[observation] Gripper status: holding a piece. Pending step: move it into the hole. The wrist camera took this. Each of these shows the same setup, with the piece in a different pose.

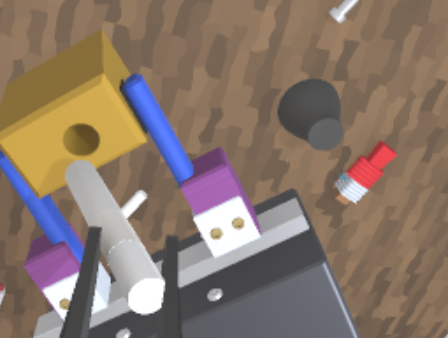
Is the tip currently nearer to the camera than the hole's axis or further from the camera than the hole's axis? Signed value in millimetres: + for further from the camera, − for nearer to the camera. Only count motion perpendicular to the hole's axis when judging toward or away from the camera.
5.7
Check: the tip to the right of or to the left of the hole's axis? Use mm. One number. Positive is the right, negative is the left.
-0.1
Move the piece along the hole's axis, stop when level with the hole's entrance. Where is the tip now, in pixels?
x=80, y=156

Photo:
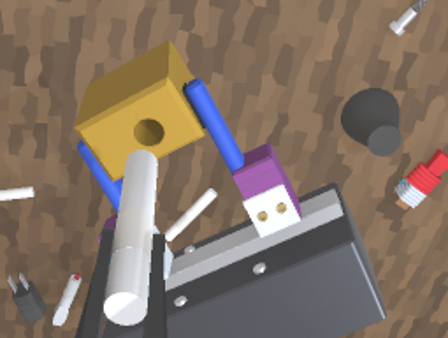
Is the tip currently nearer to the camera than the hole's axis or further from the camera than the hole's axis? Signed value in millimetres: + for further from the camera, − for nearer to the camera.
-13.0
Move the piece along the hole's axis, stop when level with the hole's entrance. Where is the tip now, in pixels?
x=148, y=100

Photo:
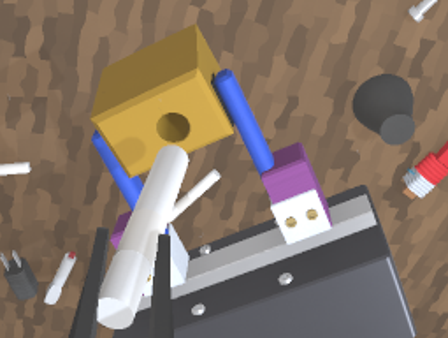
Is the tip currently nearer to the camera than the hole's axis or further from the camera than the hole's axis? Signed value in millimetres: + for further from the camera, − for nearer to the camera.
-5.1
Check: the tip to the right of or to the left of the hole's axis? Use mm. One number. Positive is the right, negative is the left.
0.4
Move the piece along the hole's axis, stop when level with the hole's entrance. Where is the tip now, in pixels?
x=174, y=114

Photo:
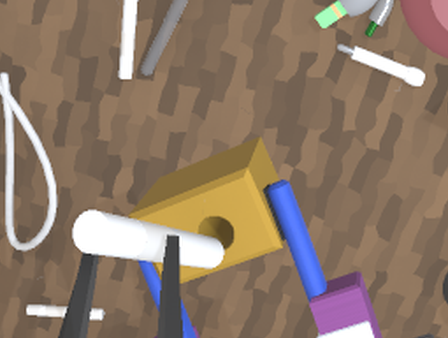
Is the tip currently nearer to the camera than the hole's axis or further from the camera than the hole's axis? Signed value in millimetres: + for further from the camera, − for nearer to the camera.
5.3
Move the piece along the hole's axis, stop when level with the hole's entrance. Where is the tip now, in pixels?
x=211, y=250

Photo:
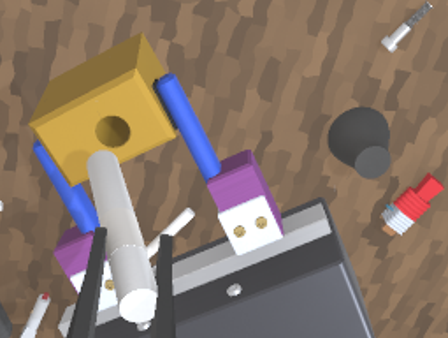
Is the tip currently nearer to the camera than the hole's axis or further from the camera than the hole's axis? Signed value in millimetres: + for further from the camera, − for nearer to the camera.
1.4
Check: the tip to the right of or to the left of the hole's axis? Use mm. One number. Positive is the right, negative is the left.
-1.1
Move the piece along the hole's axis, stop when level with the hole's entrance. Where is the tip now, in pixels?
x=108, y=135

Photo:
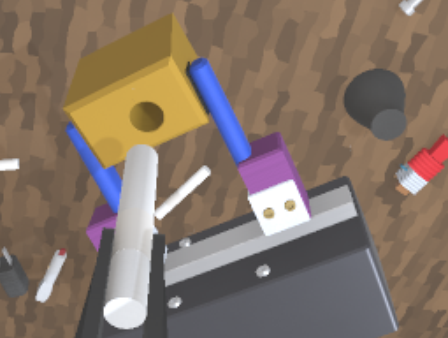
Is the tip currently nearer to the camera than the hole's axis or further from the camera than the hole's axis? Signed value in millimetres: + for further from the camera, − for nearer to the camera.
0.0
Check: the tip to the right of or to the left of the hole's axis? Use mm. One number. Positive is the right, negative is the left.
0.0
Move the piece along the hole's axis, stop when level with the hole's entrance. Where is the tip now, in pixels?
x=146, y=117

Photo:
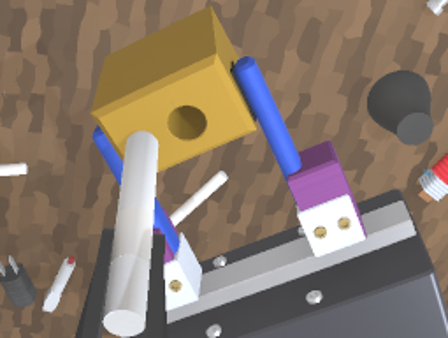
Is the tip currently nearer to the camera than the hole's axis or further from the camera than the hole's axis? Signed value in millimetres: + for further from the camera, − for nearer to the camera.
6.8
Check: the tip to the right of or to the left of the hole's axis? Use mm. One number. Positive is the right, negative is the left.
-12.3
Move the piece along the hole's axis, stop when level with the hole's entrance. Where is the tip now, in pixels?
x=142, y=141

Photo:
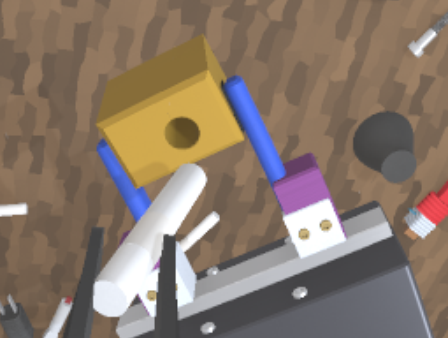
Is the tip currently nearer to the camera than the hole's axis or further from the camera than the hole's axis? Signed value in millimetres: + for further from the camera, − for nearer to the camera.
5.0
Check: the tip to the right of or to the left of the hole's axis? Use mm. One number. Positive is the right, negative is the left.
2.7
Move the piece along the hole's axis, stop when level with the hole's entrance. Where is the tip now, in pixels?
x=190, y=147
